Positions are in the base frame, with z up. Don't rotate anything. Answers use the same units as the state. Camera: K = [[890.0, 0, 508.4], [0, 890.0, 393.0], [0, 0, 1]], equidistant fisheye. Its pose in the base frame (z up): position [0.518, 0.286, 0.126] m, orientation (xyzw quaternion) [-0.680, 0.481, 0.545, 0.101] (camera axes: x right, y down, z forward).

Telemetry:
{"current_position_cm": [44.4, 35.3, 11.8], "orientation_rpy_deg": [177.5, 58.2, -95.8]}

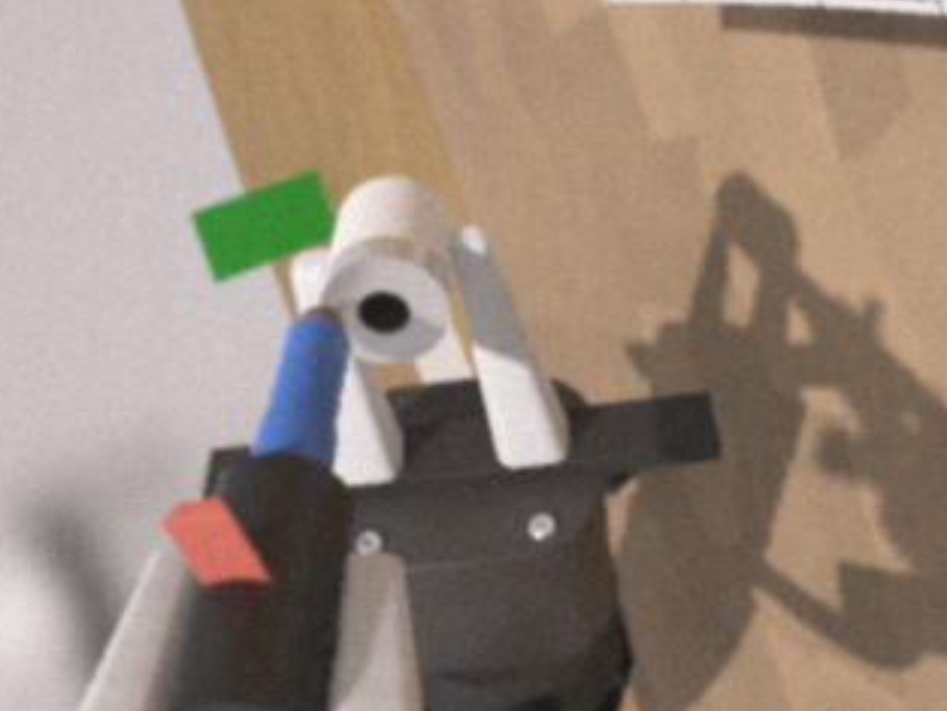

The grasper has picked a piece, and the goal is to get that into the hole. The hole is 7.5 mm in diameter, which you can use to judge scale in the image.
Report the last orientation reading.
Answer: [177.5, 58.2, -95.8]

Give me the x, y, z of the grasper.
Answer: [44.4, 35.3, 11.8]
